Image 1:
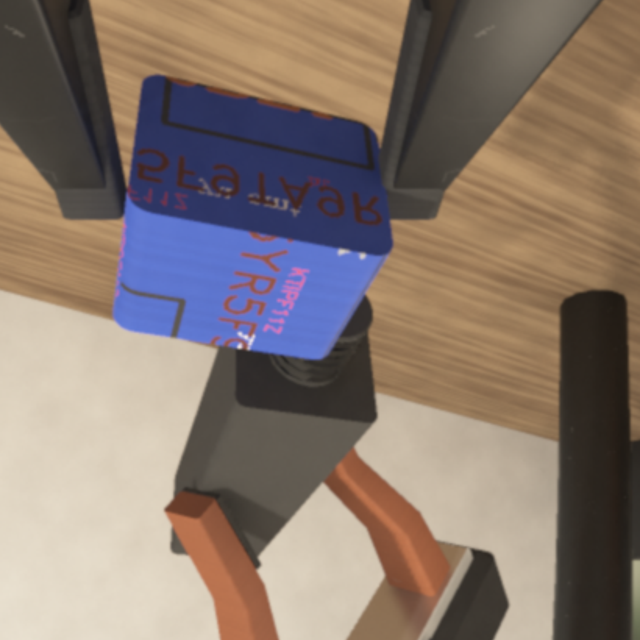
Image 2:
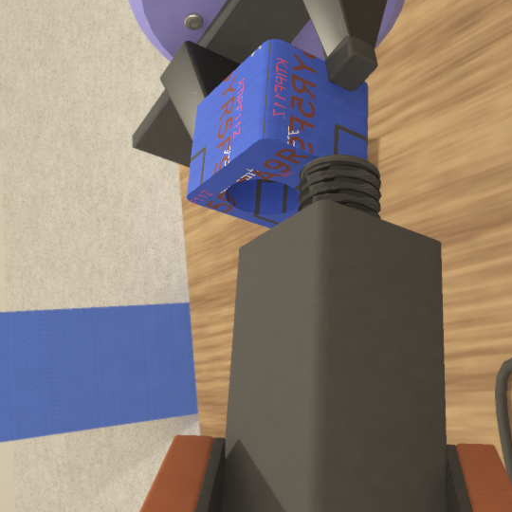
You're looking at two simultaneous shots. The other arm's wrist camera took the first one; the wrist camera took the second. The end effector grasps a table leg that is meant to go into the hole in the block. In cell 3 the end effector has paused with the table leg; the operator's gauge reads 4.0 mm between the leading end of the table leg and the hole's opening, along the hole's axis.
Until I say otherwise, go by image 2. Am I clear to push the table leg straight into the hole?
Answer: Not yet. Move the table leg 15.5 mm left and 19.4 mm away from the camera. Then guide it straight in.
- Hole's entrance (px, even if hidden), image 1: (197, 273)
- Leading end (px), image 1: (333, 303)
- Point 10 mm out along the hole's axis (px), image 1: (187, 312)
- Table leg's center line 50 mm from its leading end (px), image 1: (259, 436)
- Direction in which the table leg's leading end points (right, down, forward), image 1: [0.25, -0.49, -0.84]
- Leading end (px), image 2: (340, 173)
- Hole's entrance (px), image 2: (263, 197)
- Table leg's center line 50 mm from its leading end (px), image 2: (333, 437)
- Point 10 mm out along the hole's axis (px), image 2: (260, 239)
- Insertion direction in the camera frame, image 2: [0.02, -0.91, 0.41]
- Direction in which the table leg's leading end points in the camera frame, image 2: [0.03, -0.91, 0.42]
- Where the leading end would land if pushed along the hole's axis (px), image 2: (340, 156)
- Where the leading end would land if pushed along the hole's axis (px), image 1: (341, 288)
